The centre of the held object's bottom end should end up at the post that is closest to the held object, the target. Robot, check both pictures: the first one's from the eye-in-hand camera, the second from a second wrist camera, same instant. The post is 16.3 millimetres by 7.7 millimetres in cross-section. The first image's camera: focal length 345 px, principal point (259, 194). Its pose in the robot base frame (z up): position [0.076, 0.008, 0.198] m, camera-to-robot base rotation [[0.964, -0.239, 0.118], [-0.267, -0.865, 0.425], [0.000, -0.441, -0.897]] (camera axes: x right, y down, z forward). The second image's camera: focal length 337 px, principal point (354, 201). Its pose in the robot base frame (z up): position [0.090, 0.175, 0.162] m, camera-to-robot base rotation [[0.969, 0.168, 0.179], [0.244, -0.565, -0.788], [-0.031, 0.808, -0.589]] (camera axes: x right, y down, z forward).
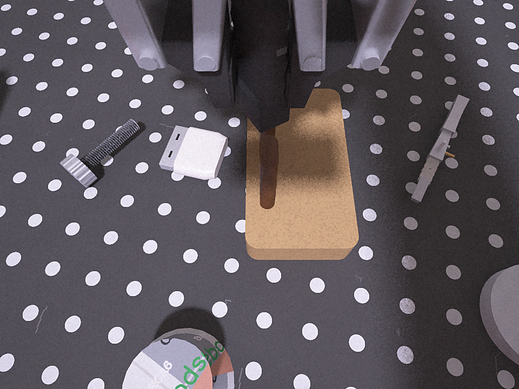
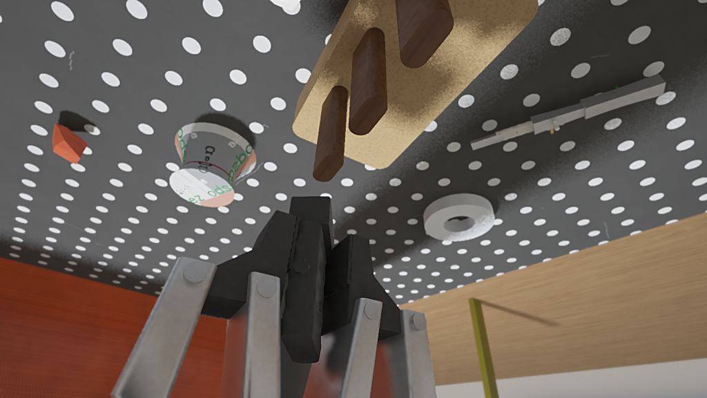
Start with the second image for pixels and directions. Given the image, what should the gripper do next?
Swing the held object's rear end 6° farther from the camera, pivoting on its leading end. Roll it 31° clockwise, as seen from its rear end. Move the held object 3 mm right and 3 mm farther from the camera. Then slide it straight on.

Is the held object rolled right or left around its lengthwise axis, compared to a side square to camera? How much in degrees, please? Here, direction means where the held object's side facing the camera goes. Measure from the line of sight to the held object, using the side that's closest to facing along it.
left, 10°

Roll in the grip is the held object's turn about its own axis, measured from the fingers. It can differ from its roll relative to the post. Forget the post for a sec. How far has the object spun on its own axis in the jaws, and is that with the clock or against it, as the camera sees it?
31 degrees against the clock

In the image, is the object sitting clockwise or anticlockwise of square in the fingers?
anticlockwise
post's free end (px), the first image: (269, 151)
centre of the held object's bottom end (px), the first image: (260, 108)
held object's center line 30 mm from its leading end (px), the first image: (258, 28)
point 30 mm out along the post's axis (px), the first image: (271, 101)
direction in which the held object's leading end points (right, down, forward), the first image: [0.02, 0.53, 0.85]
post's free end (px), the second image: (327, 169)
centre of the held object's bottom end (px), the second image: (314, 217)
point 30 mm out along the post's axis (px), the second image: (320, 240)
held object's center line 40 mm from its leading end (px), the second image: (301, 347)
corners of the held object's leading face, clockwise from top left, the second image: (290, 195), (330, 195), (334, 235), (300, 236)
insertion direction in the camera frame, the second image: [0.03, -0.81, 0.59]
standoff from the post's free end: 24 mm
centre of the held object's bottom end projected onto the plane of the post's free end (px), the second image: (321, 162)
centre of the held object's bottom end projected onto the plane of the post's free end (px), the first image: (260, 147)

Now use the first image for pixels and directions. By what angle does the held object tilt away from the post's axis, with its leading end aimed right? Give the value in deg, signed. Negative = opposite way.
1
